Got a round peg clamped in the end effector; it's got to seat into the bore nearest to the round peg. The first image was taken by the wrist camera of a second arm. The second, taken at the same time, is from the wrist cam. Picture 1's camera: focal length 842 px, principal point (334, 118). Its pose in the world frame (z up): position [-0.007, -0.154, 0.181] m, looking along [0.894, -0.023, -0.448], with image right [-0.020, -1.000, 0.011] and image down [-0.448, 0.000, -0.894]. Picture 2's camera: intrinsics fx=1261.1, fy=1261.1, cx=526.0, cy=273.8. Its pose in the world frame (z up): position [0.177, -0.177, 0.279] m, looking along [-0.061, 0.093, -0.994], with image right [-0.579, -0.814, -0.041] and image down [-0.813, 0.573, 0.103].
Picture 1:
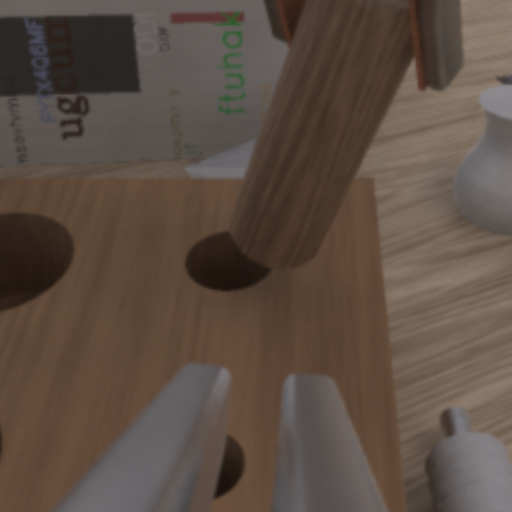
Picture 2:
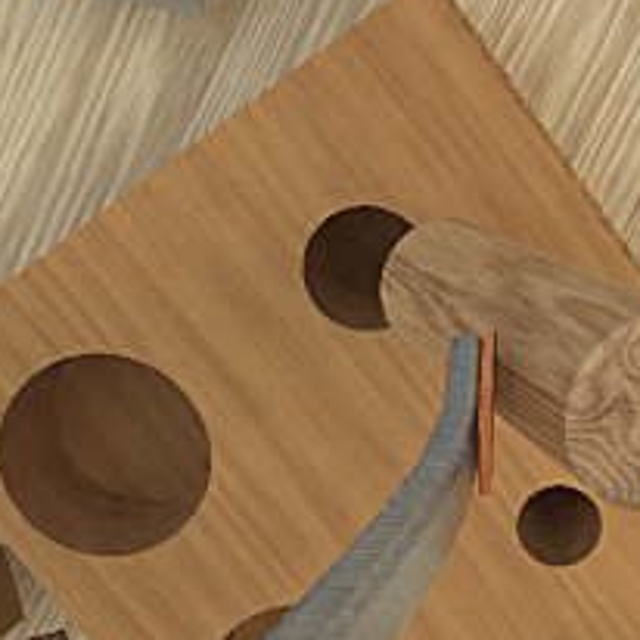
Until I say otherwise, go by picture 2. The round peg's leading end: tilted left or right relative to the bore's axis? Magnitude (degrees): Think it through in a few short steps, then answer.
Leading end at (444, 284)
50 mm back along its center line: (554, 350)
If it were straight, that would be at (426, 353)
The difference has a component of 127.4 px right
At about 7.24 px/mm, that's 127.4 / 7.24 = 17.6 mm
Its tail end leans asin(17.6 / 50) = 21° that way, so its leading end points left
=> 21 degrees left
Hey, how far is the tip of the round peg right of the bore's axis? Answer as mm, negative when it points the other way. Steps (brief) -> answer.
Leading end at (444, 284), bore at (366, 269)
Gap along the axis ≈ 17.0 mm
Pushed straight in, it lands at (449, 267)
Its miss has a component of 82.5 px right
Scale that way ≈ 5.3 px/mm
Offset = 82.5 / 5.3 = 15.6 mm
=> 15.6
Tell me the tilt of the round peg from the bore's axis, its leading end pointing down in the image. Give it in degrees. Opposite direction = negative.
-1
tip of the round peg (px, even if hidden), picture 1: (274, 232)
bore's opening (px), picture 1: (230, 259)
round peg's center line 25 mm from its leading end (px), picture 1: (301, 168)
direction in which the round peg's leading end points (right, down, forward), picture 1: [-0.30, 0.68, 0.67]
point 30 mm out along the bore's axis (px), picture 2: (346, 301)
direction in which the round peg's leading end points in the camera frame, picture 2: [-0.37, -0.18, 0.91]
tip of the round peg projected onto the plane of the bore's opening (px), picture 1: (276, 282)
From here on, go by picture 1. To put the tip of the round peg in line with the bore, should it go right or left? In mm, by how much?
11.9 mm left
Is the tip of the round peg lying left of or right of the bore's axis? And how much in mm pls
11.9 mm right
